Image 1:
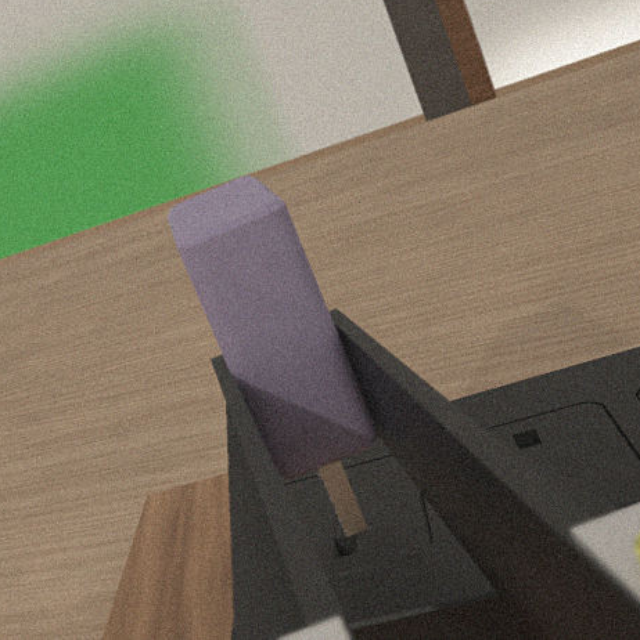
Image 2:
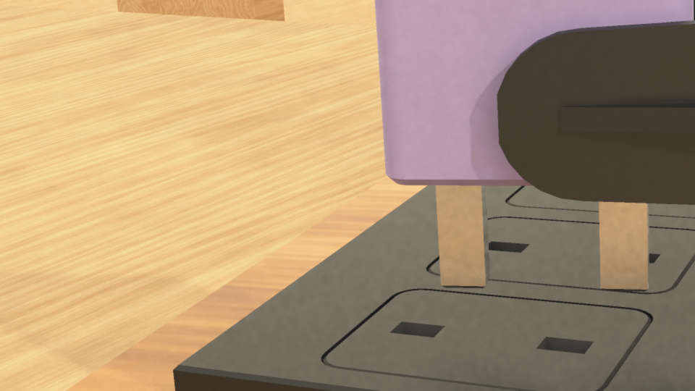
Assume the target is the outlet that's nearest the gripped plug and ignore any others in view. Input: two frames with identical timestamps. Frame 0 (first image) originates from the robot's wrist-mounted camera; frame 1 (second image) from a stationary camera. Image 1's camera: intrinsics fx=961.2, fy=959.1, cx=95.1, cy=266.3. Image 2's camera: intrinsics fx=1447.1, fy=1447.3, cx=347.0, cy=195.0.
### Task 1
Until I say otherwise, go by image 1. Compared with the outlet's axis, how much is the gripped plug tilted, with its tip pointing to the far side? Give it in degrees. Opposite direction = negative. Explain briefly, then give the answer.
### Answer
If it were straight, the gripped plug would be seen about 62° from end-on
It's seen about 62° from end-on
Its tail end leans 62 - 62 = 0°
Answer: 0

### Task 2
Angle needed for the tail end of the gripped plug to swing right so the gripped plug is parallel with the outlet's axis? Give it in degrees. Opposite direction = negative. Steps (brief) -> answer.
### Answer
Tip at (340, 500)
50 mm back along its center line: (243, 266)
If it were straight, that would be at (246, 265)
The difference has a component of 2.4 px left
At about 5.52 px/mm, that's 2.4 / 5.52 = 0.4 mm
Its tail end leans asin(0.4 / 50) = 0° that way
Answer: 0

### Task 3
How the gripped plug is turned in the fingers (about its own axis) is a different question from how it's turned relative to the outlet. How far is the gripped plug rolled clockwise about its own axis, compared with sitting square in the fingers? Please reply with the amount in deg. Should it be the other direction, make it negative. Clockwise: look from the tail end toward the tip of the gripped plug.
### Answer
2

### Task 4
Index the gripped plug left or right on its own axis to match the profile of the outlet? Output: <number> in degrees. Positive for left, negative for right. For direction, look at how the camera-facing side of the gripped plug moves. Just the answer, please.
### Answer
11

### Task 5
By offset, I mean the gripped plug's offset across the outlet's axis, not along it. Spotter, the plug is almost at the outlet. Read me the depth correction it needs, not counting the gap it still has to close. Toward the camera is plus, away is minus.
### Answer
-7.9 mm

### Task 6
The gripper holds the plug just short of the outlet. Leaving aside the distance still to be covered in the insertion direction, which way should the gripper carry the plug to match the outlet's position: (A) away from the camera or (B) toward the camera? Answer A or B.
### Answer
A

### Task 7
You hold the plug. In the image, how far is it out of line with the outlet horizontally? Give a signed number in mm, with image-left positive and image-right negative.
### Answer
-0.8 mm

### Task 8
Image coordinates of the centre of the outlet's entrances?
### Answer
(342, 516)

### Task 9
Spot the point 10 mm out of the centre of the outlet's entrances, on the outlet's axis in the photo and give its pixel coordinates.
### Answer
(325, 473)

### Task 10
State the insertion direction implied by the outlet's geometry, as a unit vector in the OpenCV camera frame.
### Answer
[0.39, 0.90, 0.18]

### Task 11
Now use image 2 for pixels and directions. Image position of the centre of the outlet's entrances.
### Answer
(489, 337)

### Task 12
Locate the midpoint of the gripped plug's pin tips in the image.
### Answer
(544, 285)

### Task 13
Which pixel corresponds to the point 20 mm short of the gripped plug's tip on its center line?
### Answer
(539, 146)

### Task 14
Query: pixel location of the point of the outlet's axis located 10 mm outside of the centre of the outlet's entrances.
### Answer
(486, 270)

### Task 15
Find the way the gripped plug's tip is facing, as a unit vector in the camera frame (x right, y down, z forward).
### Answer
[0.07, 0.96, 0.29]

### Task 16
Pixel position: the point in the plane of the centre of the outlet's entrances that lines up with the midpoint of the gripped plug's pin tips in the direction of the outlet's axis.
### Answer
(546, 337)

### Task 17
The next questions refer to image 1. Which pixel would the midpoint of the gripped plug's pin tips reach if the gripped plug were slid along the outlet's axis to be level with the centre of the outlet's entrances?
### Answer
(354, 533)

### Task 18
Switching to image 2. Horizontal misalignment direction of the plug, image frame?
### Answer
right

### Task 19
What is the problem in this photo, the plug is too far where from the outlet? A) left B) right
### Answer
B
